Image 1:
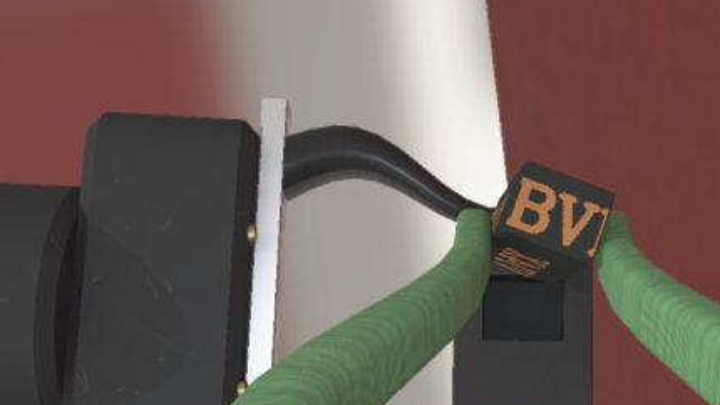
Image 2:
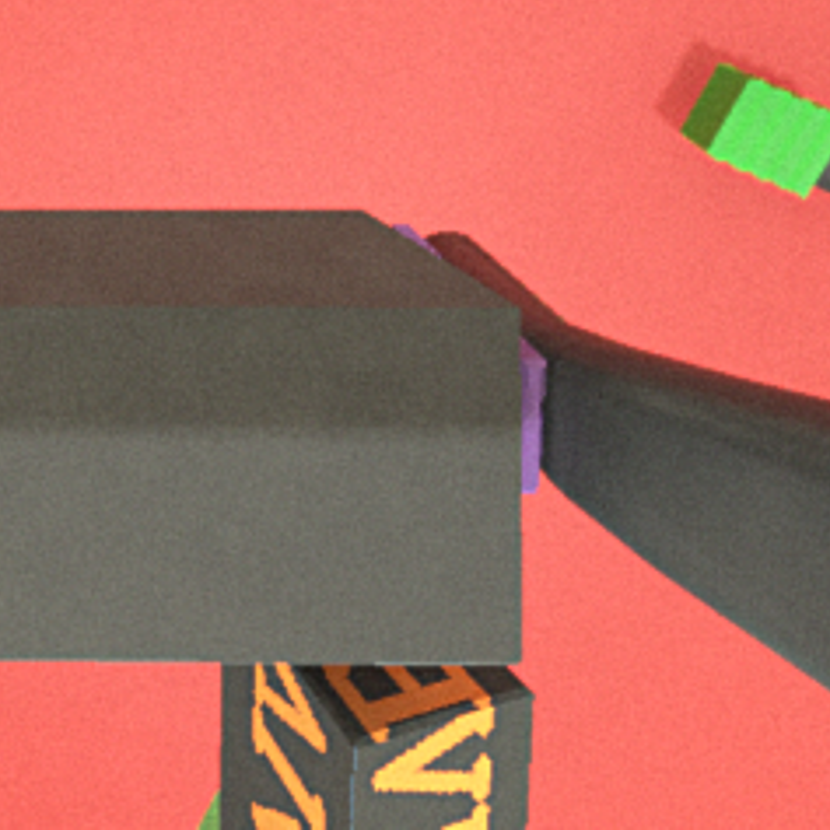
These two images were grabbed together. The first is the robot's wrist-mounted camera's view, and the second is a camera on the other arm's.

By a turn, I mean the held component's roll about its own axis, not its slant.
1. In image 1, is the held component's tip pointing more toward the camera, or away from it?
Away
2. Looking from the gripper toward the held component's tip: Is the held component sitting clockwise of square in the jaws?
Yes
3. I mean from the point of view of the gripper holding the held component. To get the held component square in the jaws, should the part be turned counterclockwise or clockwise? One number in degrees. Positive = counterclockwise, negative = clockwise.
19
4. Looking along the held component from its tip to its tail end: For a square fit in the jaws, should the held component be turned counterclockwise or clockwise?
Clockwise
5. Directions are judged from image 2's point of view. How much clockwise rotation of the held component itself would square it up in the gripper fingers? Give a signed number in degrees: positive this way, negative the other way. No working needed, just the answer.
19
